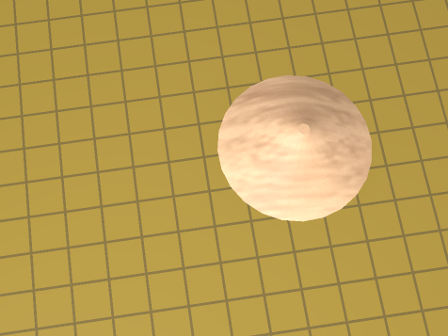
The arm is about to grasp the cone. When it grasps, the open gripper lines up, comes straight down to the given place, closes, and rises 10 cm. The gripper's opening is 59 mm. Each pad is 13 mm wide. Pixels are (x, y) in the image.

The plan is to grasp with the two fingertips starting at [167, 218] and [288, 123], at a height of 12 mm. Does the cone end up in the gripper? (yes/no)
no
